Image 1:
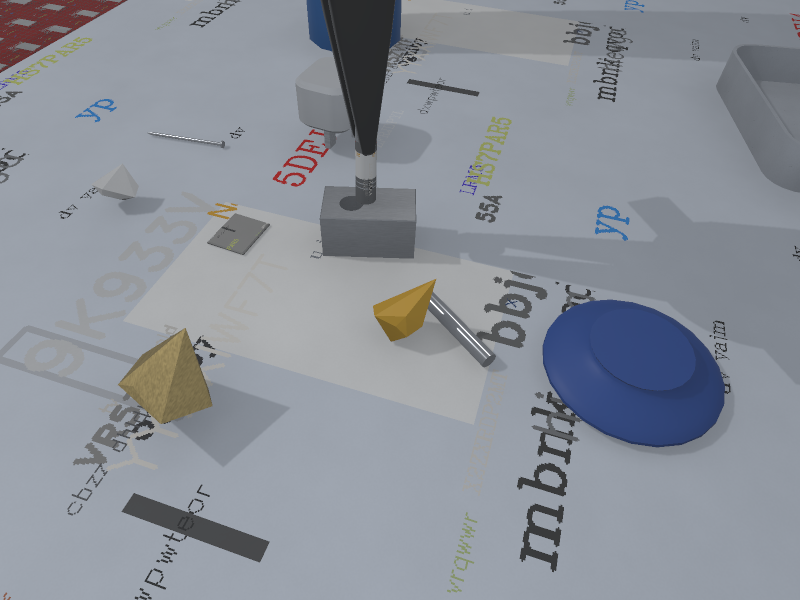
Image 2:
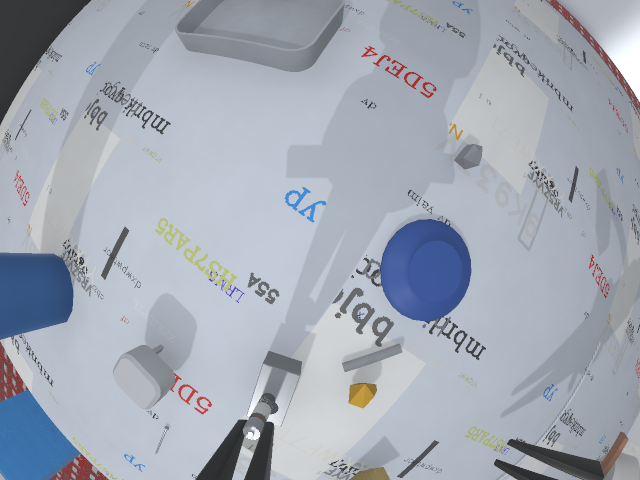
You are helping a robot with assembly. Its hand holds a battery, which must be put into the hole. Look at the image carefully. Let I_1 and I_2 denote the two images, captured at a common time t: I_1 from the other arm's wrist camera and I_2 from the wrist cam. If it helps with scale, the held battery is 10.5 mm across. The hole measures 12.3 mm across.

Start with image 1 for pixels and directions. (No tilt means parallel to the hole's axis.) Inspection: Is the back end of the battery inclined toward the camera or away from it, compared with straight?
The back end is inclined 4.3° away from the camera.

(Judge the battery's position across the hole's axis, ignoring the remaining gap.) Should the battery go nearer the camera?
Yes

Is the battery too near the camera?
No

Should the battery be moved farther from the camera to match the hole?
No

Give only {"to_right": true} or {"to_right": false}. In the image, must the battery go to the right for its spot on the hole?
{"to_right": false}
